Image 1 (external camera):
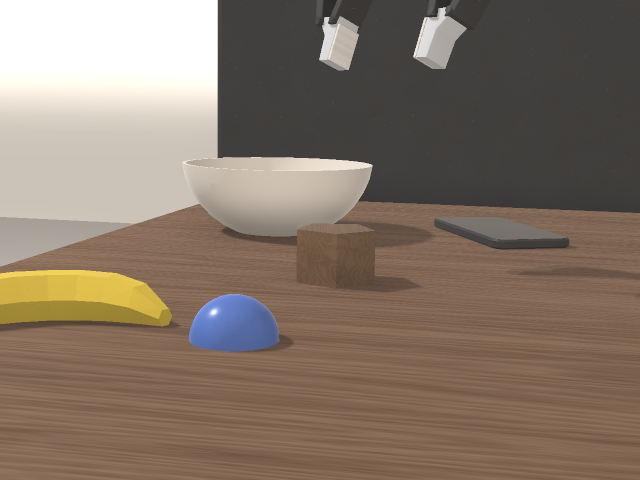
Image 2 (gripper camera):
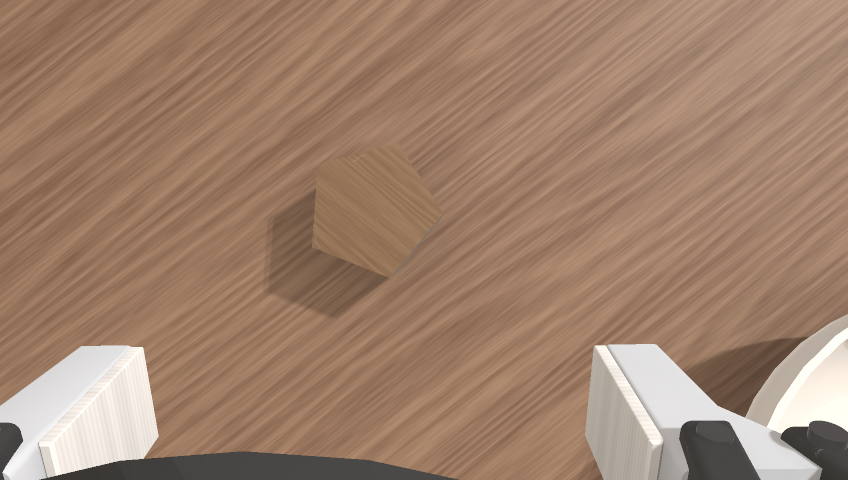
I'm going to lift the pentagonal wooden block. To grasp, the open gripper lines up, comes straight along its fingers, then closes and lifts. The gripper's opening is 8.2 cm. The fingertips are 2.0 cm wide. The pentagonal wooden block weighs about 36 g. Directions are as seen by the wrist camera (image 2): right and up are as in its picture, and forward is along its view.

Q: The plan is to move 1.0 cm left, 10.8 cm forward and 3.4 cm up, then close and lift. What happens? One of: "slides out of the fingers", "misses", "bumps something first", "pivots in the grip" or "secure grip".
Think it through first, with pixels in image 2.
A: Open fingertips: [262, 226] and [480, 226]
Their height above the table: 3.6 cm
Way in: clear.
The fingers overlap it by 0.2 cm from their tips.
They meet a corner or a slope.
That's too steep for friction to hold.
Answer: slides out of the fingers

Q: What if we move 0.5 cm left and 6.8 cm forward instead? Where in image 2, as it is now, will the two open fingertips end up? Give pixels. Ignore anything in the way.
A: [241, 332] and [510, 332]

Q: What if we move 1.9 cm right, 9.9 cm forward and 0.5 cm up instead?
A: [334, 304] and [562, 303]

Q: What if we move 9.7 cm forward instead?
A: [280, 320] and [510, 319]

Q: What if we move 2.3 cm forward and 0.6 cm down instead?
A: [199, 393] and [560, 392]

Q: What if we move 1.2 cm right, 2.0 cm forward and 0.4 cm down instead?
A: [247, 386] and [617, 385]

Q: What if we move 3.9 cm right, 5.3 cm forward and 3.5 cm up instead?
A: [379, 215] and [672, 214]

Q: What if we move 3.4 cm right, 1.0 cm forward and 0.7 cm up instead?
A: [339, 343] and [740, 342]
